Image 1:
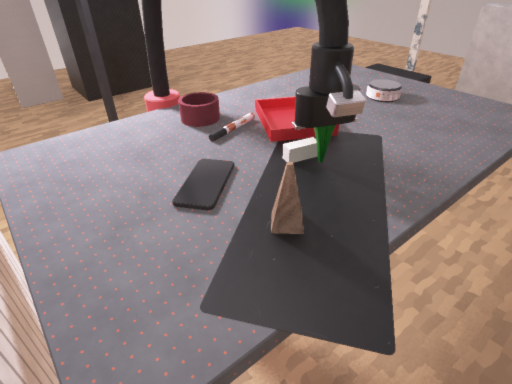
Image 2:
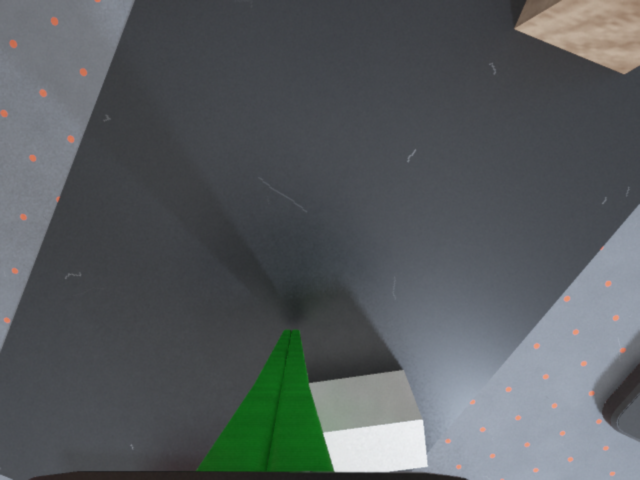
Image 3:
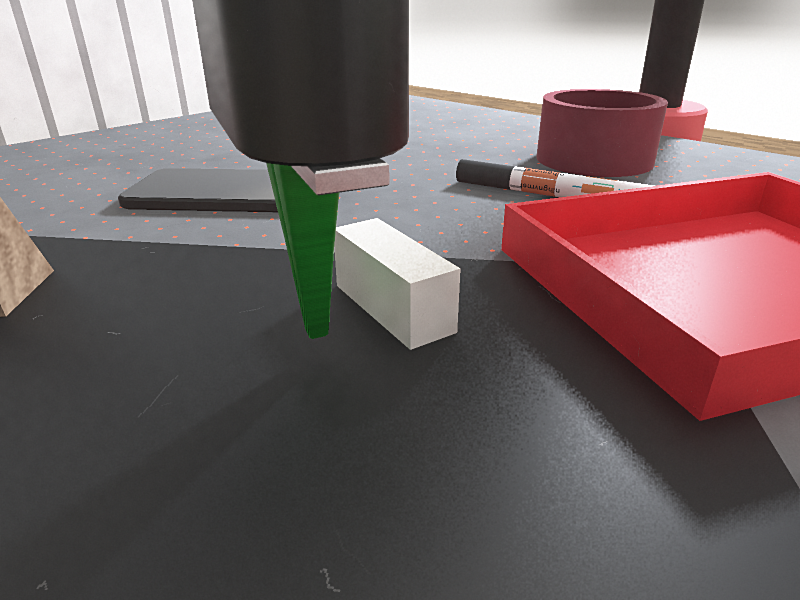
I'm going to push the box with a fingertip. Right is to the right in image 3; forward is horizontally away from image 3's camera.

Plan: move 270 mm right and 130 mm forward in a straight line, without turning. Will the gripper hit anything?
Yes.
